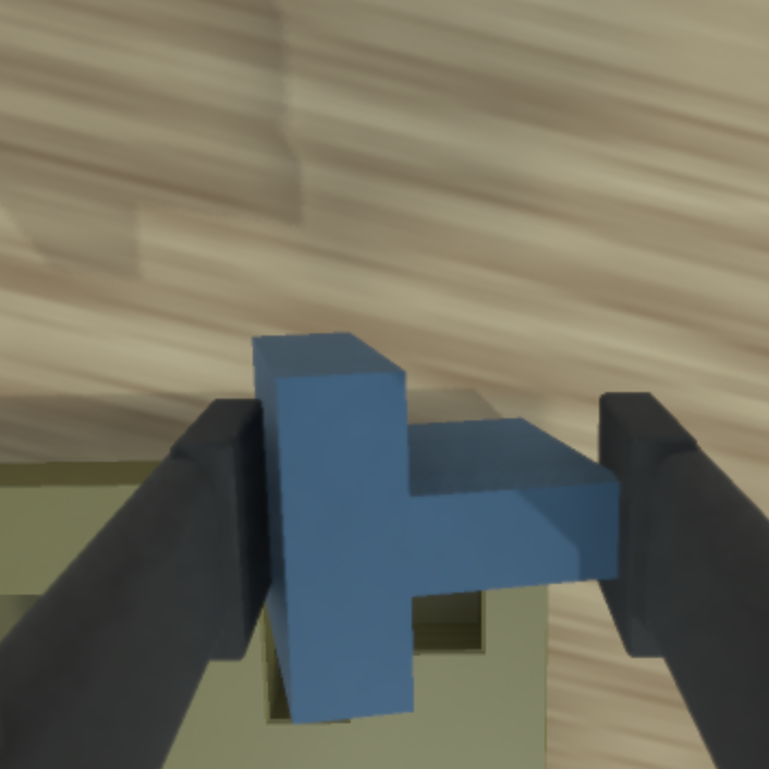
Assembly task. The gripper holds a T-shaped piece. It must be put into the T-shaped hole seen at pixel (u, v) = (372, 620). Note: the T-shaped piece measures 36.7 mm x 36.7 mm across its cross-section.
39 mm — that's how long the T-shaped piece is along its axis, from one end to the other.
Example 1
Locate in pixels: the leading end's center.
(392, 463)

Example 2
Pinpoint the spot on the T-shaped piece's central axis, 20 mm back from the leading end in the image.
(423, 499)

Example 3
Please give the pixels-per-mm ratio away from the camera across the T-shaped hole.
5.4

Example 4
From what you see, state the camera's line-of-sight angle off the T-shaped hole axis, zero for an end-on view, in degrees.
23

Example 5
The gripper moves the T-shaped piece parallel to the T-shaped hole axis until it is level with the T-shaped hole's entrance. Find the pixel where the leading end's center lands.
(398, 415)

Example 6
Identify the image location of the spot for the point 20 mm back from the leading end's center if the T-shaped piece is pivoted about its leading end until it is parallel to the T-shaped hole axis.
(387, 506)

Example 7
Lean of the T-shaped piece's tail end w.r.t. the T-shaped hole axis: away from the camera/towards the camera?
Towards

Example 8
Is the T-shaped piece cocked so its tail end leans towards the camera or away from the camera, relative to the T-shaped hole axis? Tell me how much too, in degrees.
4 degrees towards

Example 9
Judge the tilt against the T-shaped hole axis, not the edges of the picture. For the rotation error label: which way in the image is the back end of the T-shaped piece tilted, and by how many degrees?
Right, 12°

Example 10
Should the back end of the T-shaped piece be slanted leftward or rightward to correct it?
It should be slanted leftward.

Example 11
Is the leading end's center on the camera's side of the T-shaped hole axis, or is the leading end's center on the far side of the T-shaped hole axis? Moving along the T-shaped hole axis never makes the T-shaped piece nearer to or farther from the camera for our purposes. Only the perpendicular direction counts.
Camera's side

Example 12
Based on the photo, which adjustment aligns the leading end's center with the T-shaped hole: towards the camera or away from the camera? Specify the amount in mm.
36 mm away
